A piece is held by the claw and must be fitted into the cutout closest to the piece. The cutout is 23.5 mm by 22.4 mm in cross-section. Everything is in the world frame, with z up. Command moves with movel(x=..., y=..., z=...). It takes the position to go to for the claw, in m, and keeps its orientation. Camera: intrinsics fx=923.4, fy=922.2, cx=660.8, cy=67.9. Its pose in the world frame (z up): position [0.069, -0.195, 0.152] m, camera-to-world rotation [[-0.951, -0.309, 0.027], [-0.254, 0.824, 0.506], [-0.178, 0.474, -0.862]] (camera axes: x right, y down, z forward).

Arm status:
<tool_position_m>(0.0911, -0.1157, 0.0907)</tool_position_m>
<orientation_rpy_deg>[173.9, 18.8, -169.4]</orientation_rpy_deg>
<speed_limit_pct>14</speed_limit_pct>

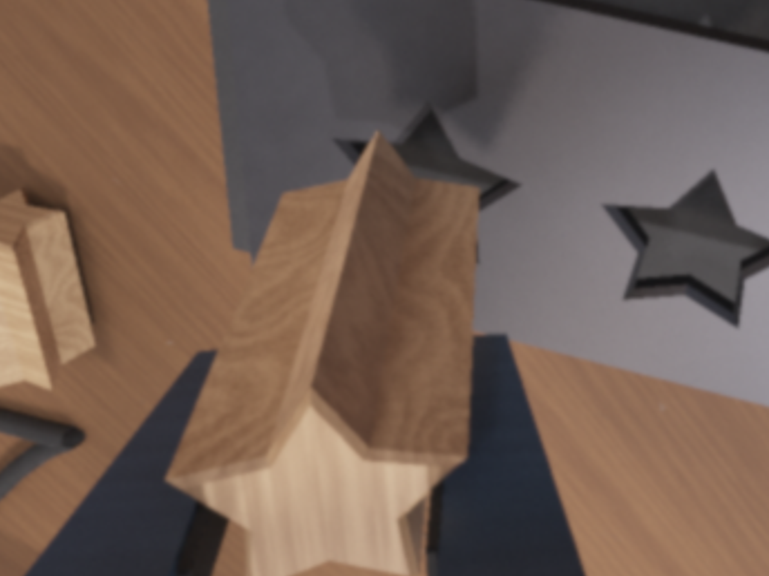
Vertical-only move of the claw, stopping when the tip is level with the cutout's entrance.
movel(x=0.0911, y=-0.1157, z=0.0786)
